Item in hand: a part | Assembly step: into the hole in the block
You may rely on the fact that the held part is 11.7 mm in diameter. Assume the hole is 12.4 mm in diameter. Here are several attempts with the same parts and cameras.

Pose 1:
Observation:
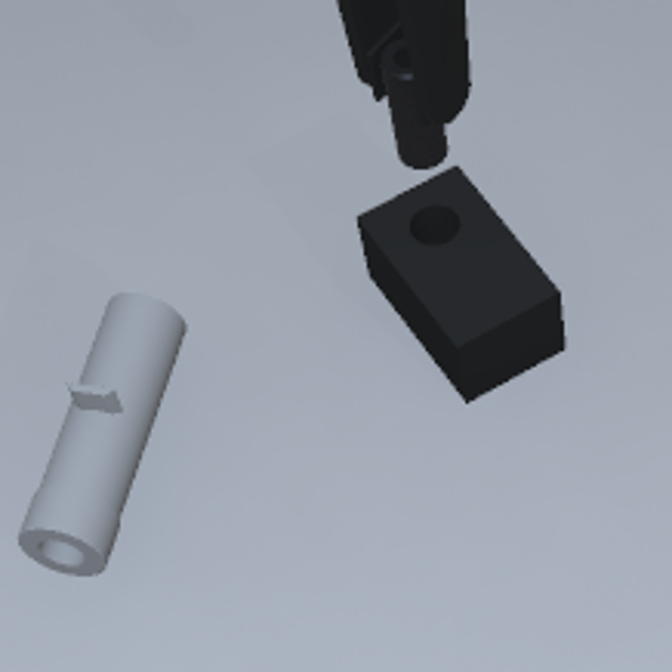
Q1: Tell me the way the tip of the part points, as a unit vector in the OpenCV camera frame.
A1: [0.02, 0.46, 0.89]
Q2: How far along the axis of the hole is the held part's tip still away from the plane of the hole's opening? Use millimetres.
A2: 26.5 mm

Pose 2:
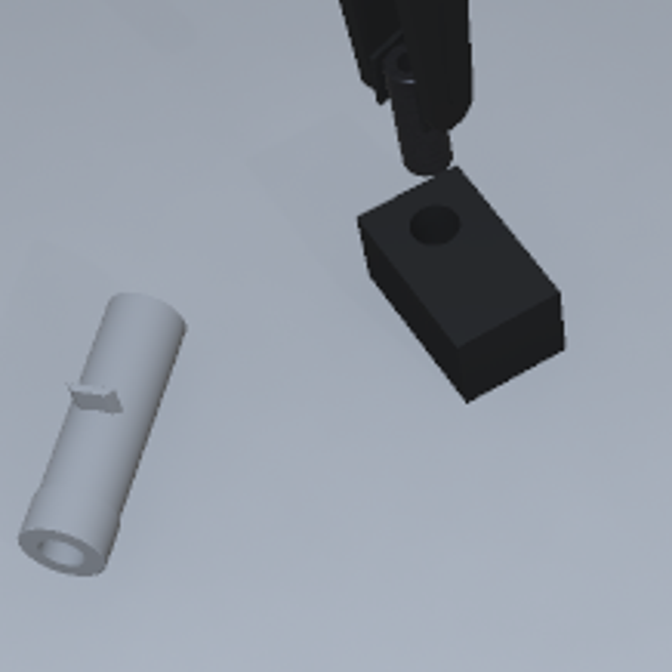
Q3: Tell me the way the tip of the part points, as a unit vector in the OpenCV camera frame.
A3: [0.04, 0.48, 0.88]
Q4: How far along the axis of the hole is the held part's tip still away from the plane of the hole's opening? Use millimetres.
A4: 26.8 mm

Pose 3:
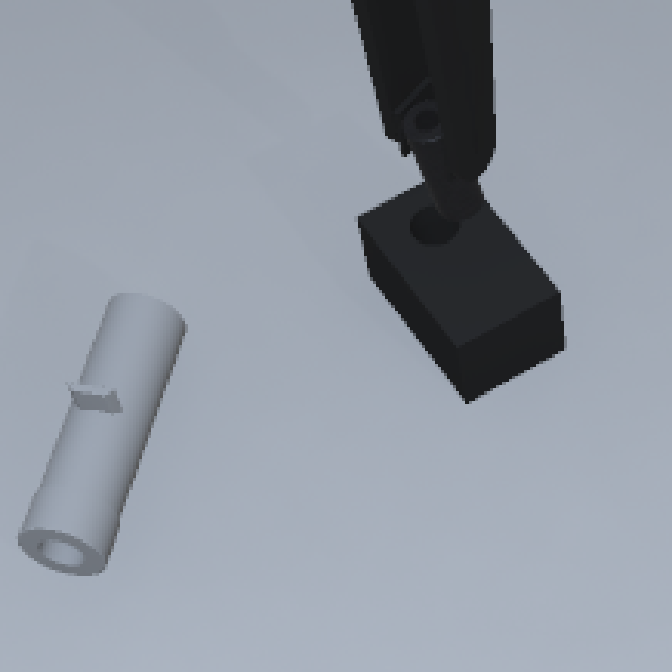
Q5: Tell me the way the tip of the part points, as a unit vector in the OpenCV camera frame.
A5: [0.16, 0.40, 0.90]
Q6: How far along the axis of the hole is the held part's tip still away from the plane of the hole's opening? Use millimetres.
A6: 9.4 mm

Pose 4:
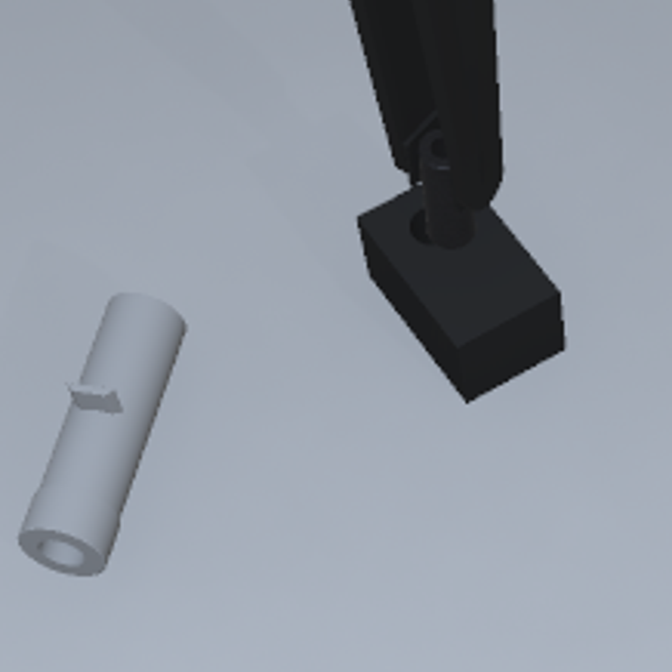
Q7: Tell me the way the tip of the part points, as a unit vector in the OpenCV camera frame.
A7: [-0.02, 0.43, 0.90]
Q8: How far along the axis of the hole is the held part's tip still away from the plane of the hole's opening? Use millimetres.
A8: 0.5 mm

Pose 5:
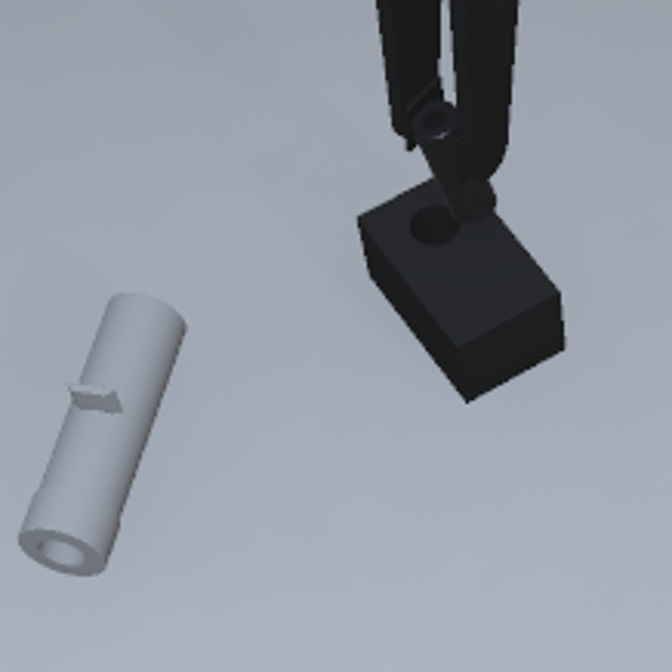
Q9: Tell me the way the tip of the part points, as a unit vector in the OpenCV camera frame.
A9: [0.23, 0.46, 0.86]
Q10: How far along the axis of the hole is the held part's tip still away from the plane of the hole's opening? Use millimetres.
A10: 3.0 mm

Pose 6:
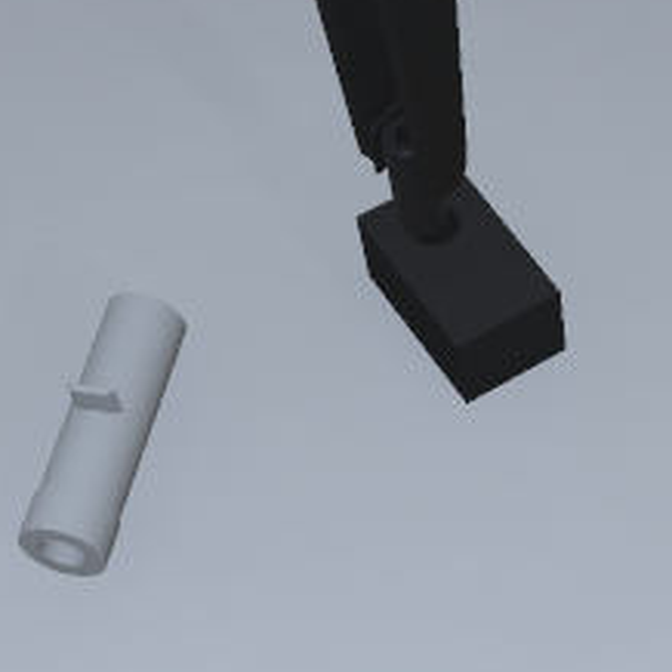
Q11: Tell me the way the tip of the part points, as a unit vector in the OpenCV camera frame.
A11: [0.01, 0.44, 0.90]
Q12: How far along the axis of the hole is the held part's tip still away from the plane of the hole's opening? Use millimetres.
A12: 0.3 mm

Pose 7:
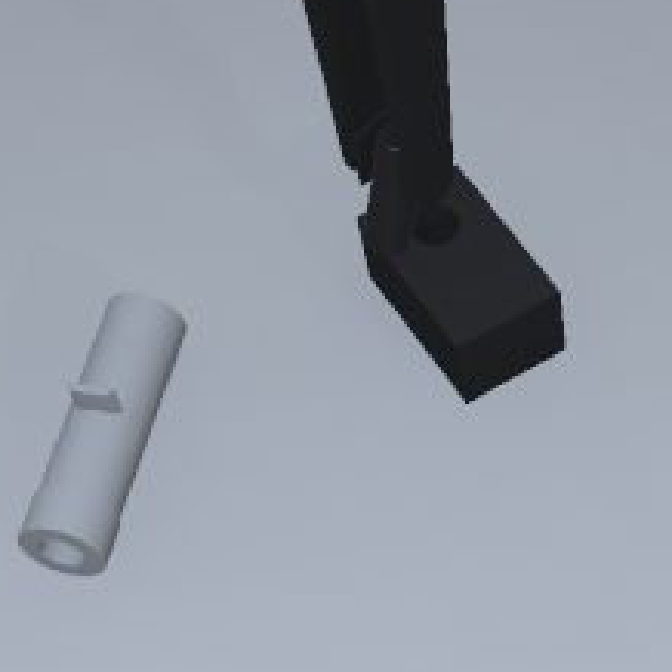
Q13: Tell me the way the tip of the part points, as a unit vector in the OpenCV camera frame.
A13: [-0.22, 0.62, 0.75]
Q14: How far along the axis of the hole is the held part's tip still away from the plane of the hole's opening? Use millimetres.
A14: 2.0 mm
